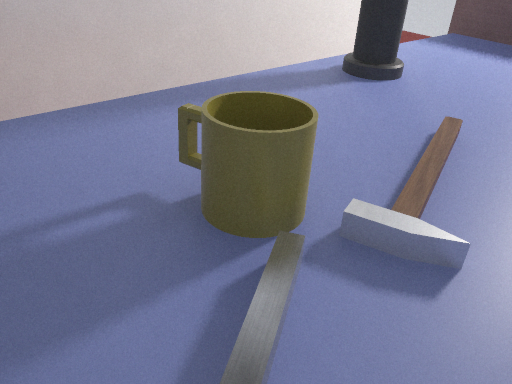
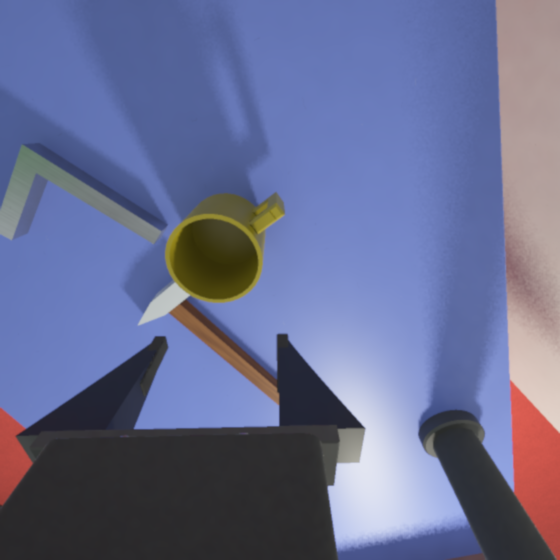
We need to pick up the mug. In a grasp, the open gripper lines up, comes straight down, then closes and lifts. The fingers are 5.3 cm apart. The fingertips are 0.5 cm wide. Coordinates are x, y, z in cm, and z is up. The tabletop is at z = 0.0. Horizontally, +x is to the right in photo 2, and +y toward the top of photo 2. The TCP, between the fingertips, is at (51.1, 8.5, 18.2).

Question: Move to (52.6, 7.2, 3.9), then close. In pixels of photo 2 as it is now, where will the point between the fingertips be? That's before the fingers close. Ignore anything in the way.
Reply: (263, 253)

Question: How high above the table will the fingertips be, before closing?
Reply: 3.9 cm

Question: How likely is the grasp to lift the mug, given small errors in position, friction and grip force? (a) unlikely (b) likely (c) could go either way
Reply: b
